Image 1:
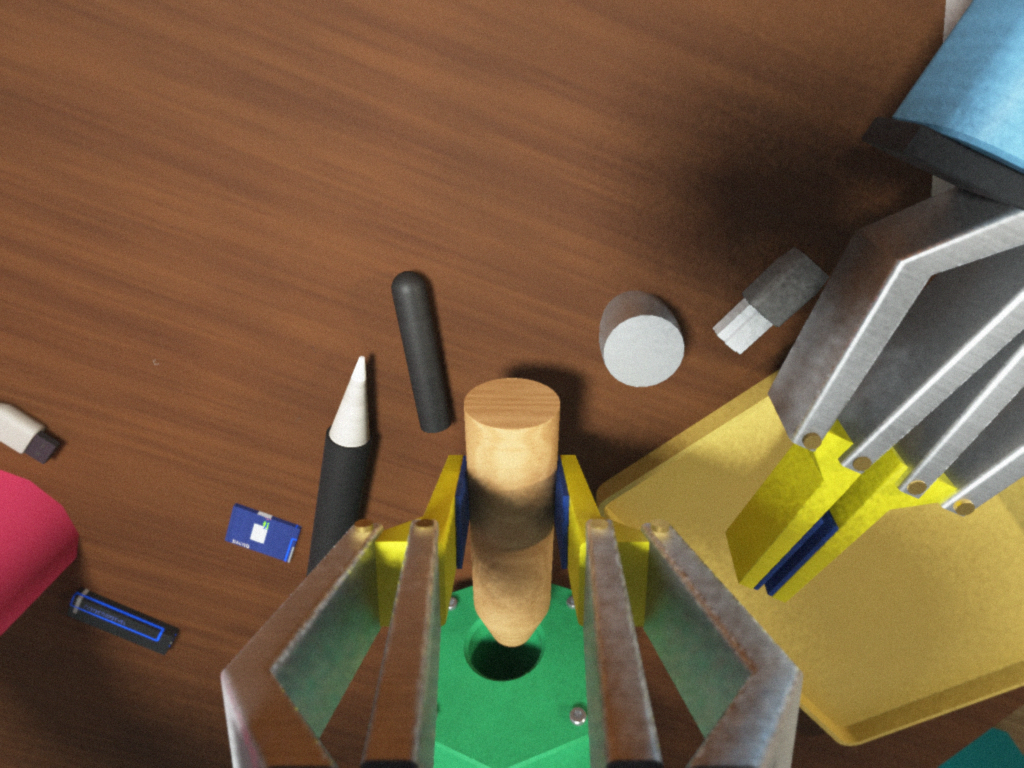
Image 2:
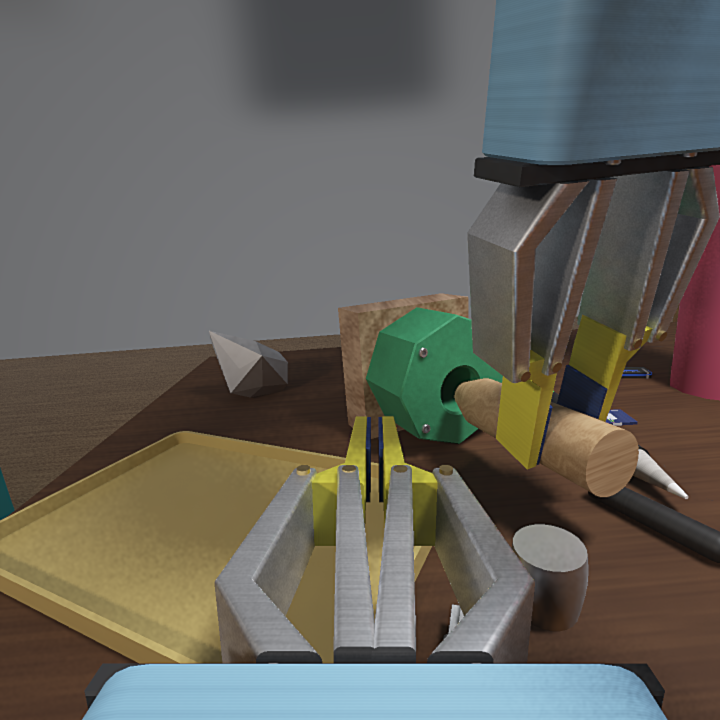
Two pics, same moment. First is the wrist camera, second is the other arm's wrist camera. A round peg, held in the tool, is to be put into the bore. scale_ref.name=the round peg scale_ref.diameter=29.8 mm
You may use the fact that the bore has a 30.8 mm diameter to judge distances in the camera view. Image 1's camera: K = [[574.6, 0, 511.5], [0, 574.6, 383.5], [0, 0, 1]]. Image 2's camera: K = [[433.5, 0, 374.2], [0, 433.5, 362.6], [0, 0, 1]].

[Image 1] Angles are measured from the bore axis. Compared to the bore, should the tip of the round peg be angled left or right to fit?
Right.
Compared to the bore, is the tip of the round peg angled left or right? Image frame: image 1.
Left.
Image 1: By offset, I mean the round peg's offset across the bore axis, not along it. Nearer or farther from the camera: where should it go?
farther
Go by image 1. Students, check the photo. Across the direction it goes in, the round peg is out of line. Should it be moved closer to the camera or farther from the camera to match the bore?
Farther
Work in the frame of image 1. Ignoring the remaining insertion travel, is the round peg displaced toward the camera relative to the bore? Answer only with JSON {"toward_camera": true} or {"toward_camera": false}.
{"toward_camera": true}
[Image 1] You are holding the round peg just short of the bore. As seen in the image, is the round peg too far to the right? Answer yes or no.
Yes
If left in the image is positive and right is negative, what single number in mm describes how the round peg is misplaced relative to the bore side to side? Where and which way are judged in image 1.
-3.8 mm
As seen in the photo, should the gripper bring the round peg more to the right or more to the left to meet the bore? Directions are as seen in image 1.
It should bring it more to the left.
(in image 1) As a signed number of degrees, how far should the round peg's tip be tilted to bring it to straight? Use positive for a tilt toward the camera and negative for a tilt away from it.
+3°
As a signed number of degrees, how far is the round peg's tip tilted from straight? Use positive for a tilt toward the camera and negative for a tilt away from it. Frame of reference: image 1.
-3°
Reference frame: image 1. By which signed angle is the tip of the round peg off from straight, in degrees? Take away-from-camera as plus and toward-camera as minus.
+3°
